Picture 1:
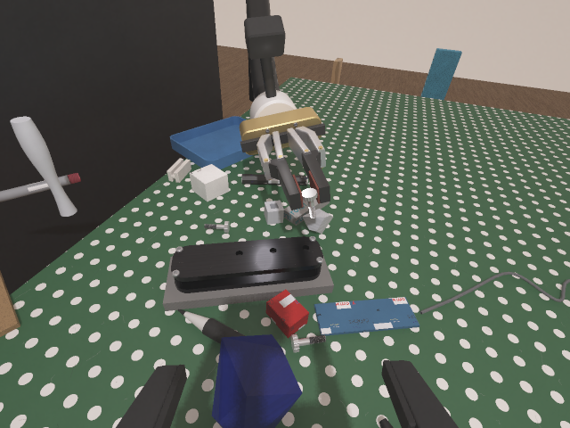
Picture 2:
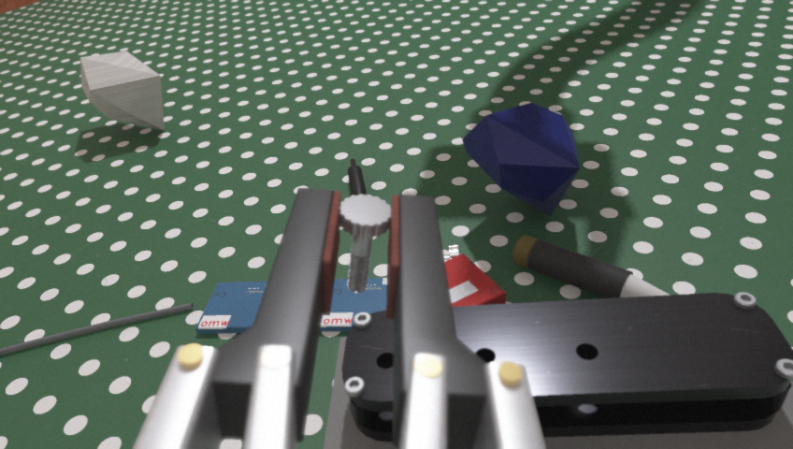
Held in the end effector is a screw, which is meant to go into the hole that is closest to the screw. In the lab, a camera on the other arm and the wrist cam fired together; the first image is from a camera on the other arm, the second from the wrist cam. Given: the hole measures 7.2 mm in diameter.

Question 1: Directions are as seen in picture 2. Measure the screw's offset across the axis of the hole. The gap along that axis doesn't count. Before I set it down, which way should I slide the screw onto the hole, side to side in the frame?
Right
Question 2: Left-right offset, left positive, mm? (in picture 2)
4.7 mm
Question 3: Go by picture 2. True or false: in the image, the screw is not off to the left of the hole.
False
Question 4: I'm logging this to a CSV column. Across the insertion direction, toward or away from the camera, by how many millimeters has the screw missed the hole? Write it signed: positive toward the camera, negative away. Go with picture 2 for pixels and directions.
2.4
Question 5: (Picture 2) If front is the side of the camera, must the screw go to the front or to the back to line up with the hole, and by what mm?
To the back, 2.4 mm.
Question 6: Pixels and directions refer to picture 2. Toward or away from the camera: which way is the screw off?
Toward the camera
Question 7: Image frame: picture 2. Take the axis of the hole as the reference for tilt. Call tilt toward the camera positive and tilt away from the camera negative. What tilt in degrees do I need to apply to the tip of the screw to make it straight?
+3°
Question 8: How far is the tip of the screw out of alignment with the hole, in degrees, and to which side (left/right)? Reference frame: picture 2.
13 degrees, left
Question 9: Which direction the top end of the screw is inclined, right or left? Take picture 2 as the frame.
It is inclined to the right.
